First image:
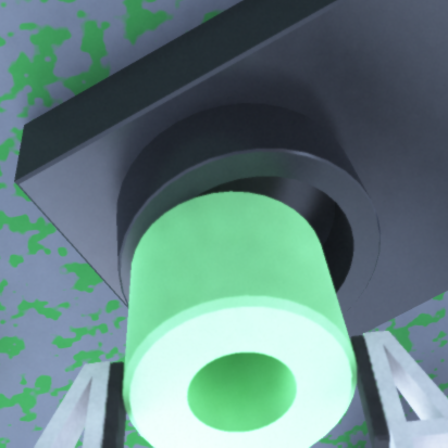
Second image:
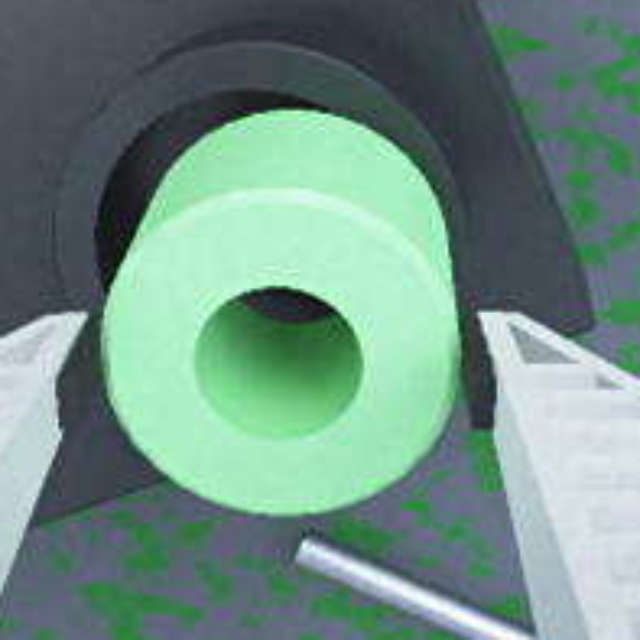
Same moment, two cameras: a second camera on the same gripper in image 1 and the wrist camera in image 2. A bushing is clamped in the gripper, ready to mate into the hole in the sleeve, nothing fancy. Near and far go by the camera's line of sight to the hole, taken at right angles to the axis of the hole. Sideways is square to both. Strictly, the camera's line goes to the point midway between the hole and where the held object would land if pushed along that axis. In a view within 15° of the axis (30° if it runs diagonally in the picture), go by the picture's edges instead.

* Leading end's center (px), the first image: (228, 273)
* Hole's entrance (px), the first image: (253, 263)
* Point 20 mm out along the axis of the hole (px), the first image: (274, 339)
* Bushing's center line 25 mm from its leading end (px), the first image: (239, 372)
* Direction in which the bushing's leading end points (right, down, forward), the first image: [-0.10, -0.45, 0.89]
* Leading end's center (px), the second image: (294, 258)
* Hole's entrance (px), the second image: (254, 251)
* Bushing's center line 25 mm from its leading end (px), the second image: (281, 346)
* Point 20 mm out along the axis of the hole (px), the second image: (225, 309)
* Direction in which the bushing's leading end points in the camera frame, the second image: [0.04, -0.43, 0.90]
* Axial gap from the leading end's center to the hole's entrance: 1.8 mm
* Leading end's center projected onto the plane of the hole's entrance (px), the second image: (296, 254)
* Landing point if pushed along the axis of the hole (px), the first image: (227, 267)

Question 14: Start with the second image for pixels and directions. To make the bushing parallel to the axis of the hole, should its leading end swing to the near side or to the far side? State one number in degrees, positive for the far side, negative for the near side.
1

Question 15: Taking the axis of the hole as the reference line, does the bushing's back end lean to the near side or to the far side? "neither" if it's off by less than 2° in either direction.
neither

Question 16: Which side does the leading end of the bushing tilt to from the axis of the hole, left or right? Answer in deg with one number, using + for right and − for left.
-5

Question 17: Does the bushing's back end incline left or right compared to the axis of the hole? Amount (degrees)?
Right, 5°

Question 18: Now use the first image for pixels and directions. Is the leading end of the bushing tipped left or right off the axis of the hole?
Right

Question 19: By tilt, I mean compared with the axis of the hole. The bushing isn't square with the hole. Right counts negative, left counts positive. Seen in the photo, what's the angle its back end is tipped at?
4°
